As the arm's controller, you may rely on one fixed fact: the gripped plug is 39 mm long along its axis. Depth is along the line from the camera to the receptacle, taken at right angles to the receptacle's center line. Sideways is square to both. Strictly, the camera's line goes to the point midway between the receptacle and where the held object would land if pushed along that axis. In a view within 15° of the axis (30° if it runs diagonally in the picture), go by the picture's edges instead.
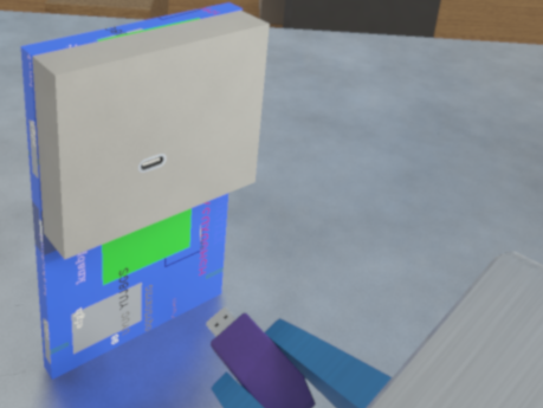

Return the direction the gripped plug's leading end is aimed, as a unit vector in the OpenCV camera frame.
[-0.56, -0.41, 0.72]
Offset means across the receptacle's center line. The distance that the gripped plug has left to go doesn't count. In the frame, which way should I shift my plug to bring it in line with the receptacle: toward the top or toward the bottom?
top
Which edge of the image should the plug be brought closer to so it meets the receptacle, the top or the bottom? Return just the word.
top
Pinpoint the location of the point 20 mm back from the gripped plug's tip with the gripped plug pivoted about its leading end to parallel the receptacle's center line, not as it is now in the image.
(258, 358)
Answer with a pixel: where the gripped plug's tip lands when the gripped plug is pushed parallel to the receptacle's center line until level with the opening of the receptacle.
(149, 246)
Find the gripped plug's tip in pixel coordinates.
(216, 315)
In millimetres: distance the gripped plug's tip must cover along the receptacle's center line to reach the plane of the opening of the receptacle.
38.8 mm
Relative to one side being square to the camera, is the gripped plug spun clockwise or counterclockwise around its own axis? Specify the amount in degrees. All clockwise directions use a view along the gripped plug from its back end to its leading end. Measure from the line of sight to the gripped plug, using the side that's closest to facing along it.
6 deg clockwise
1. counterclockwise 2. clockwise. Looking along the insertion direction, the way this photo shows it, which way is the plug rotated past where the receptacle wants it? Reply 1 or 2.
1
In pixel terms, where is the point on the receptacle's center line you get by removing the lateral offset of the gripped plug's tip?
(224, 224)
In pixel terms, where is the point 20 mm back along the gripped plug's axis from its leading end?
(256, 362)
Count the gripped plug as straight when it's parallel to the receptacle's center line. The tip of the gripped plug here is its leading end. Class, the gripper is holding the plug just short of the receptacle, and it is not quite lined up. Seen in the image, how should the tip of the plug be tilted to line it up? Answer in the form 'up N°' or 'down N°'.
down 3°
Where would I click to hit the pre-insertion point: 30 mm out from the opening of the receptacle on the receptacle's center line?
(206, 209)
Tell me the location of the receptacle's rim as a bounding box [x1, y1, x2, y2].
[140, 156, 163, 170]
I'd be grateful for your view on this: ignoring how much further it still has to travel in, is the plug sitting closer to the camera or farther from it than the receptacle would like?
farther
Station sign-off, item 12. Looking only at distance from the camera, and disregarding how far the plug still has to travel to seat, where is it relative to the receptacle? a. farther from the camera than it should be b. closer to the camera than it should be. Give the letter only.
a
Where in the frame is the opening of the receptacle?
(152, 163)
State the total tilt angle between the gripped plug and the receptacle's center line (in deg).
3
